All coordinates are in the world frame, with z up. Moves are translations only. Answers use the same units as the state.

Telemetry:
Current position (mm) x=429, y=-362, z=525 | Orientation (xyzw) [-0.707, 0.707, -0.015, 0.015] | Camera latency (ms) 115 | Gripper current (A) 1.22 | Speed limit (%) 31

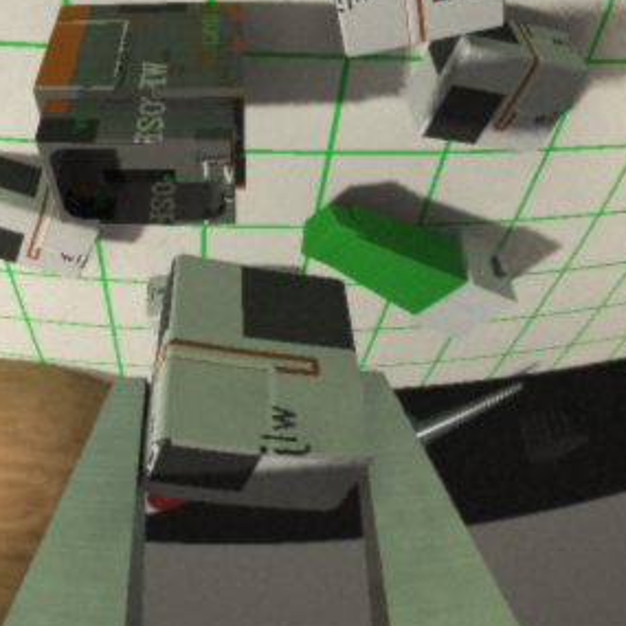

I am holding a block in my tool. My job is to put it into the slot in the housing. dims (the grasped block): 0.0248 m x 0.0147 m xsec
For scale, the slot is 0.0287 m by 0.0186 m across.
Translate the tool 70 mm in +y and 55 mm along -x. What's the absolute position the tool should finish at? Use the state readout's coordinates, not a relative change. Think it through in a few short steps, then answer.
Now at x=429, y=-362, z=525
Move by x=-55, y=70, z=0
x: 429 - 55 = 374
y: -362 + 70 = -292
z: 525 + 0 = 525
Answer: x=374, y=-292, z=525
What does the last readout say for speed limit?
31%
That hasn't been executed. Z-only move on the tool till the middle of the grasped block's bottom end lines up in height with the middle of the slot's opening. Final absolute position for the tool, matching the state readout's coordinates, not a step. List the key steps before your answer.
Now at x=429, y=-362, z=525
Move by x=0, y=0, z=-22
x: 429 + 0 = 429
y: -362 + 0 = -362
z: 525 - 22 = 503
Answer: x=429, y=-362, z=503
